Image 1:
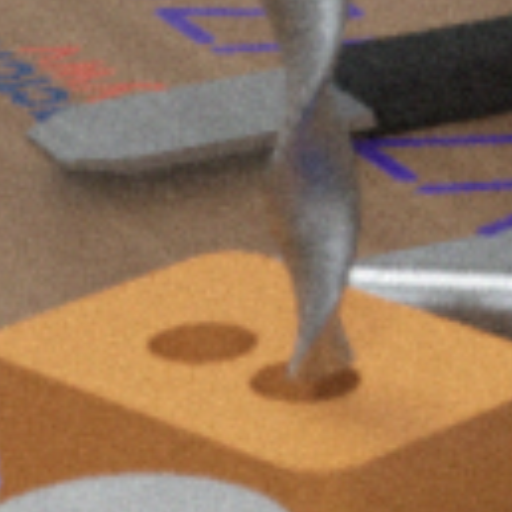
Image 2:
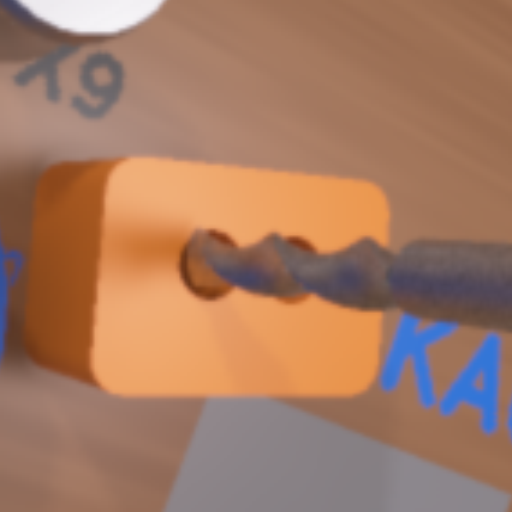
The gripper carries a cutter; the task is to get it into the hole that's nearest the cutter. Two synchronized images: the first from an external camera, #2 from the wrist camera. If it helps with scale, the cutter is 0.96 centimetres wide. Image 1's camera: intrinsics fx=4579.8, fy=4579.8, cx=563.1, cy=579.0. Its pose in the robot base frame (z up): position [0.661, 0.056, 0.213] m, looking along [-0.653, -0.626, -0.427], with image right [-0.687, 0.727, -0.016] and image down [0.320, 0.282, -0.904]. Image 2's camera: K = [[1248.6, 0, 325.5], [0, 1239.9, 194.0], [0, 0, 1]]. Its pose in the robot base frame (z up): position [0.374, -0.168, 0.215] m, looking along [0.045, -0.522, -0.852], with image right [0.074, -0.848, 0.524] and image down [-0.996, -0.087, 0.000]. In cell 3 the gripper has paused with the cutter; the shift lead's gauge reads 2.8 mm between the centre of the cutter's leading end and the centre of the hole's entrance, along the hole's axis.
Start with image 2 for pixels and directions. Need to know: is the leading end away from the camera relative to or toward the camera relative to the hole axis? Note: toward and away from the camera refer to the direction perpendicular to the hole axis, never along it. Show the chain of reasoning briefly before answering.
Image 2: leading end at (199, 257), hole at (211, 265)
Image 1: leading end at (320, 367), hole at (305, 380)
Let g be the gap along the axis, d the offset away from image 2's camera, and s the offset downward in image 2
s ≈ -1.1 mm
In image 2 it looks -2.0 mm out along the axis: 0.45 g + 0.89 d + 0.01 s = -2.0
In image 1 it looks 1.3 mm out along the axis: 0.92 g + 0.29 d + 0.25 s = 1.3
Solving: g = 2.9 mm, d = -3.7 mm
=> toward
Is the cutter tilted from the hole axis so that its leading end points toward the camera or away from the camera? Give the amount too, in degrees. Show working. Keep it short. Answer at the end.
If it were straight, the cutter would be seen about 26° from end-on
It's seen about 26° from end-on
Its rear end leans 26 - 26 = 0°
=> 0°
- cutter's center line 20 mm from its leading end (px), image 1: (312, 180)
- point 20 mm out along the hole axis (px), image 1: (297, 195)
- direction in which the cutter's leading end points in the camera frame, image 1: [0.02, 0.90, 0.43]
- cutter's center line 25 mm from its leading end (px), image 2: (276, 264)
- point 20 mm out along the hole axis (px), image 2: (271, 271)
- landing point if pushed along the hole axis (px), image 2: (191, 256)
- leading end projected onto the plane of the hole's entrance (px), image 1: (321, 393)
